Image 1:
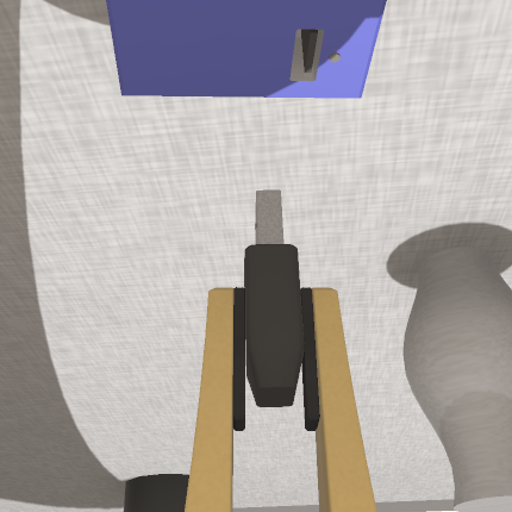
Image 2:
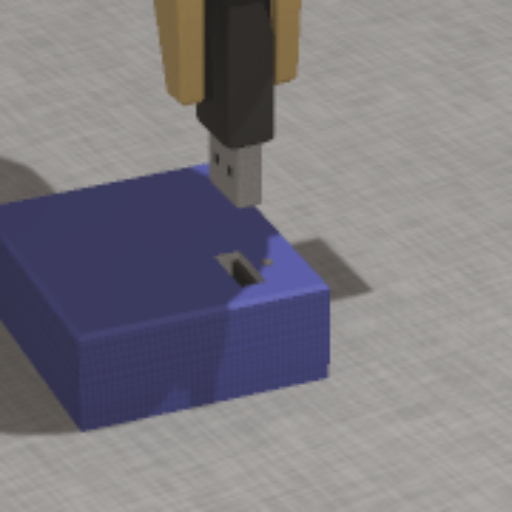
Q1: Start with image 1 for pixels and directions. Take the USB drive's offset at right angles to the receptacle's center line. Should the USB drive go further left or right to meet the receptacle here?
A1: right
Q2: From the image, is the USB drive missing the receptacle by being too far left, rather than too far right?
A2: Yes
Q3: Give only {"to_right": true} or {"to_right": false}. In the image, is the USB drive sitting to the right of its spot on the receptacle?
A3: {"to_right": false}
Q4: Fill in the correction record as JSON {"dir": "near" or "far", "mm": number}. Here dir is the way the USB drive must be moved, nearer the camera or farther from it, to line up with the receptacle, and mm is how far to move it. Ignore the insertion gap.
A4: {"dir": "near", "mm": 13.5}
